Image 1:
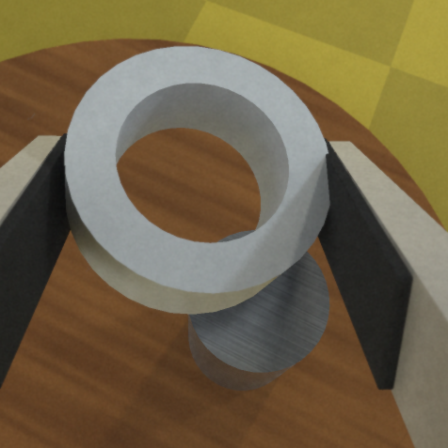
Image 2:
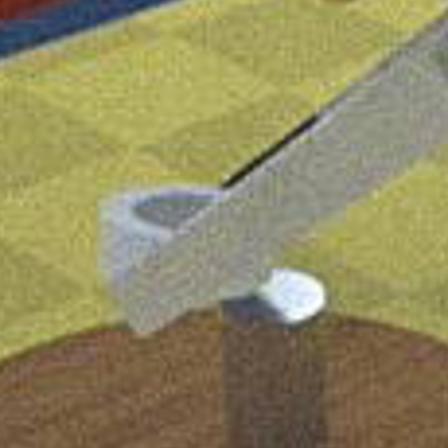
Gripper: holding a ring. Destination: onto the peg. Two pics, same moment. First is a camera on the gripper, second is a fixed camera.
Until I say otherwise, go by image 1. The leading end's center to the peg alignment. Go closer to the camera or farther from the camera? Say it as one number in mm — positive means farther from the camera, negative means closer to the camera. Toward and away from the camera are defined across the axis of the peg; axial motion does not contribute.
-11.1

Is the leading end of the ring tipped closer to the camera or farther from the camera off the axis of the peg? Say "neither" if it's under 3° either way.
neither

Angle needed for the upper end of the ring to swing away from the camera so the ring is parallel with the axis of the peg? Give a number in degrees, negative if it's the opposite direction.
-2

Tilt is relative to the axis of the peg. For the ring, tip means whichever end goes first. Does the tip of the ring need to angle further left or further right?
Further right

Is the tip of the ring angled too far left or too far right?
Too far left

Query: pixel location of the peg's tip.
[258, 297]

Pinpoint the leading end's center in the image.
[187, 195]

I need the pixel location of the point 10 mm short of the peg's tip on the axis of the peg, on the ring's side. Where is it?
[266, 281]

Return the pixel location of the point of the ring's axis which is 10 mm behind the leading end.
[200, 167]

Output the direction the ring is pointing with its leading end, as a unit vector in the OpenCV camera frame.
[-0.23, 0.42, 0.88]

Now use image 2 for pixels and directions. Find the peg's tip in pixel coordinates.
[270, 296]

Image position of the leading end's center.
[186, 270]

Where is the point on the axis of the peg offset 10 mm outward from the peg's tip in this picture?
[269, 255]

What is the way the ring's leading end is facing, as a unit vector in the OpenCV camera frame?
[-0.11, 0.93, 0.36]

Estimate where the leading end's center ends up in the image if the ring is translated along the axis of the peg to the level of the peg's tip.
[189, 309]

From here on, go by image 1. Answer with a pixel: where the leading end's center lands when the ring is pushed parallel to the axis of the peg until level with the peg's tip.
[187, 217]
